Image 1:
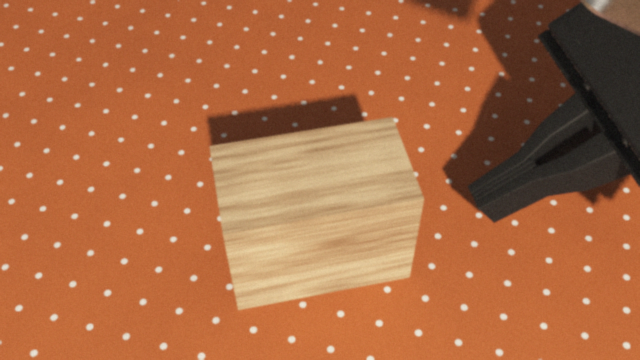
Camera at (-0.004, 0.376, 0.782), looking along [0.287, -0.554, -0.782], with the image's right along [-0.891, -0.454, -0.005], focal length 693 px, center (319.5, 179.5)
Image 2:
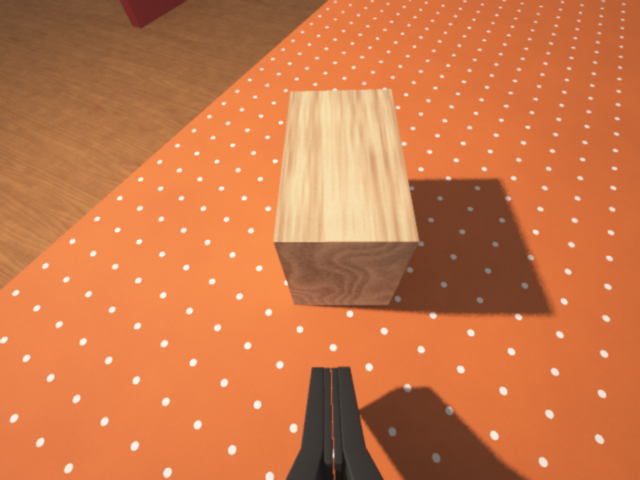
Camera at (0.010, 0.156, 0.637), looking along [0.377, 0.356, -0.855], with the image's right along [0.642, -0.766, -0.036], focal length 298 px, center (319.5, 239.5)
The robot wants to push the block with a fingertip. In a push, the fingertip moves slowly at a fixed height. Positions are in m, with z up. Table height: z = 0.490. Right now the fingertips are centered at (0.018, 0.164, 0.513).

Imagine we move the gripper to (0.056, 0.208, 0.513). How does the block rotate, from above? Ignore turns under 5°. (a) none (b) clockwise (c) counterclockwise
b
